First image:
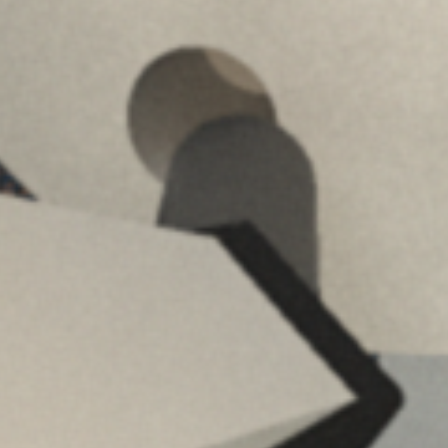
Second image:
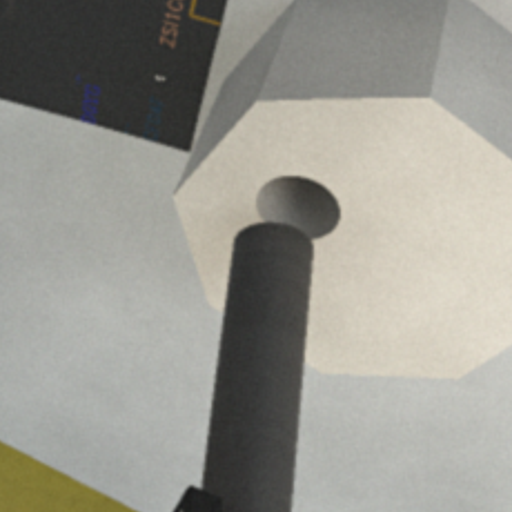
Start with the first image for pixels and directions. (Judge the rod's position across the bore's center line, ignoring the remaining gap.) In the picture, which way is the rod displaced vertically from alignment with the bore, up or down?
Down
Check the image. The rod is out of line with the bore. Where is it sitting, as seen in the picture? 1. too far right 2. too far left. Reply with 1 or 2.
1
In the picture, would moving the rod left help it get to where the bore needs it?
Yes
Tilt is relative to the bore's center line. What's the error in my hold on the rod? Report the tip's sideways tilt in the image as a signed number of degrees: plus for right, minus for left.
-11°
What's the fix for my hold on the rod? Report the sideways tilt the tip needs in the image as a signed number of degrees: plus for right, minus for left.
11°
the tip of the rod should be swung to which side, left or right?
right
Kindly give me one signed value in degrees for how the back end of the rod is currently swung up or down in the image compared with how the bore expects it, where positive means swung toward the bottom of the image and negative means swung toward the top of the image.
-4°
